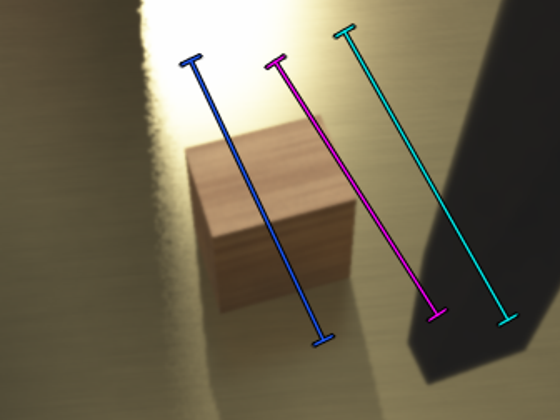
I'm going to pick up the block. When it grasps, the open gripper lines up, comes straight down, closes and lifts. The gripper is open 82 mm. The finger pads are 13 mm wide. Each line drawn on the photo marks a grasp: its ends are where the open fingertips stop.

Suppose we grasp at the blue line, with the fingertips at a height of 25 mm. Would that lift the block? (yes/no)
yes
